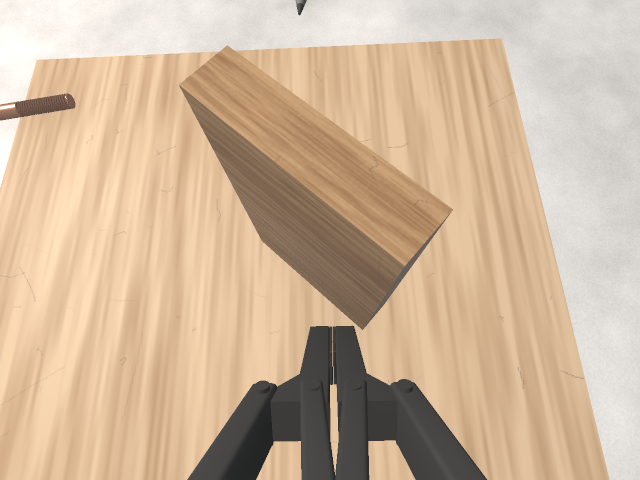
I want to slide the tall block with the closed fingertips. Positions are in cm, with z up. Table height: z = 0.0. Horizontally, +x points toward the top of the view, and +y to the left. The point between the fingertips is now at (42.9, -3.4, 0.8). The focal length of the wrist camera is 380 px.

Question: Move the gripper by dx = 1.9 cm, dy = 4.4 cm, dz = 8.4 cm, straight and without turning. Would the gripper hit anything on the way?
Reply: No
